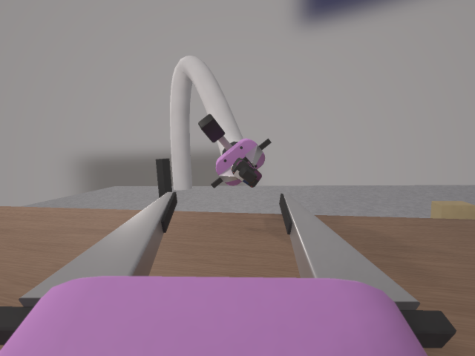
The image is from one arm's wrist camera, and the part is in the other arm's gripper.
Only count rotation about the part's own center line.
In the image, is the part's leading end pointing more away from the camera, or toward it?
Toward

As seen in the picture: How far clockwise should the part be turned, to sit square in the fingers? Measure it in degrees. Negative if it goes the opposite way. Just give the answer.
15

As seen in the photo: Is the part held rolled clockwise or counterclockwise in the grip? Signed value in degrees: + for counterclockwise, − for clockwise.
15

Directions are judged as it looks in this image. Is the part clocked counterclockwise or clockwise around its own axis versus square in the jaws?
Counterclockwise
